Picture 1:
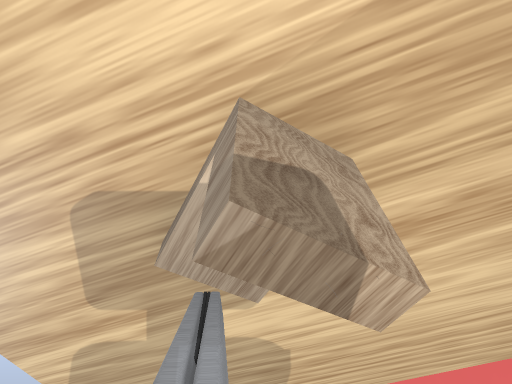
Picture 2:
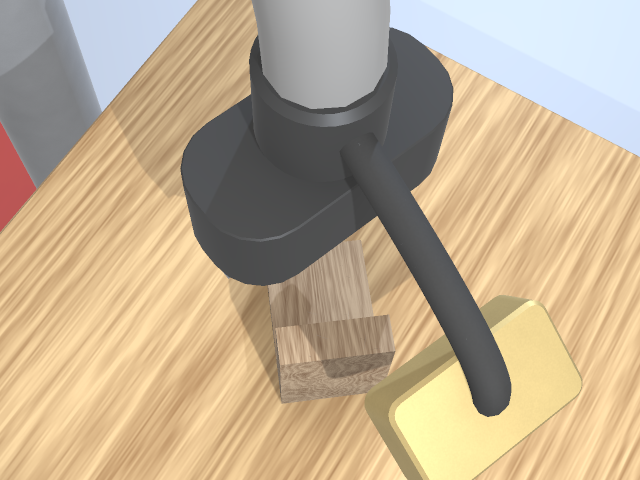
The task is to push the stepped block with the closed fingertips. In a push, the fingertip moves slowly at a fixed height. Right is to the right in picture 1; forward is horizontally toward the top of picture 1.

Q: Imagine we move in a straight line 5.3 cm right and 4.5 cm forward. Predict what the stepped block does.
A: It slides, and turns counterclockwise by about 30° (seen from above).

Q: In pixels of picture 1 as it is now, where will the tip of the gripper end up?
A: (364, 209)

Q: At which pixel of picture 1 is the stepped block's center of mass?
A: (267, 212)

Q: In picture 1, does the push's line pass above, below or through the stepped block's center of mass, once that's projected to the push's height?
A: Below it
